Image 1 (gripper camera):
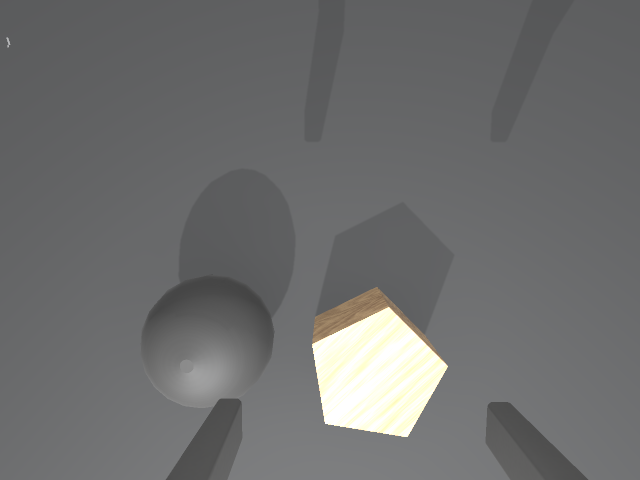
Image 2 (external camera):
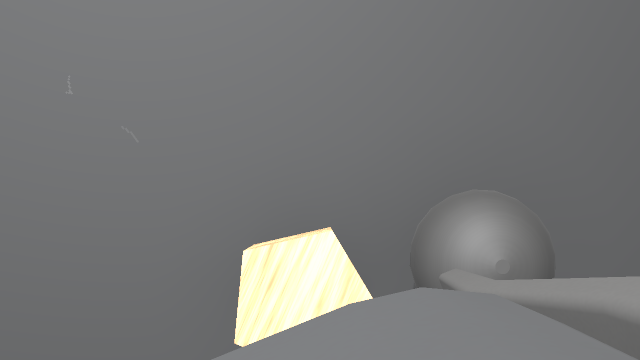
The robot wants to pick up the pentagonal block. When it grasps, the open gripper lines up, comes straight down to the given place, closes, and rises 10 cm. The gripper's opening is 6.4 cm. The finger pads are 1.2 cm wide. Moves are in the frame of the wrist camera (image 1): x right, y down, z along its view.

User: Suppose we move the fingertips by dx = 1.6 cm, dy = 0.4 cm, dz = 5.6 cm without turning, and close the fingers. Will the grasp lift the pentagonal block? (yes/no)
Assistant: yes
